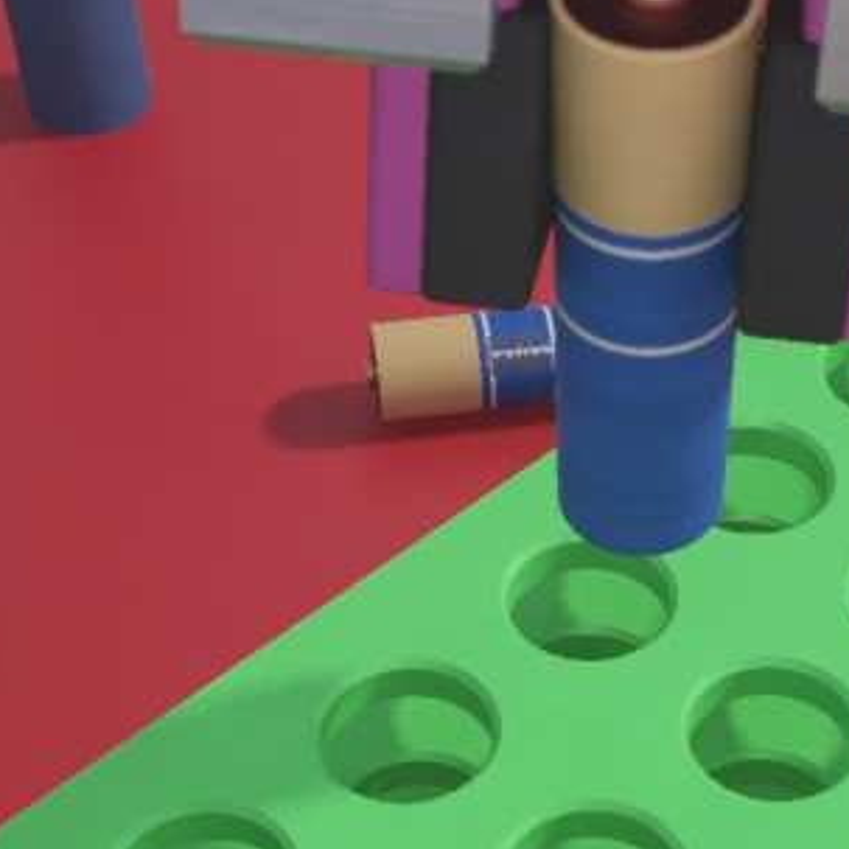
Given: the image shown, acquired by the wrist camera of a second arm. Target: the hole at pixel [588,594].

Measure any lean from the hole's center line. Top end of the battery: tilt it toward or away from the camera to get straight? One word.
away
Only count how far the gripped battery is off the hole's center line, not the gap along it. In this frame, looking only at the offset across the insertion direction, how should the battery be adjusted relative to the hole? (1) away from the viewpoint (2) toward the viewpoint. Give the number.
1
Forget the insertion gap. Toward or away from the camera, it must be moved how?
Away from the camera
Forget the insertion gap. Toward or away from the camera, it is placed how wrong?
Too much toward the camera
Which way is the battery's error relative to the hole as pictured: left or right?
Right
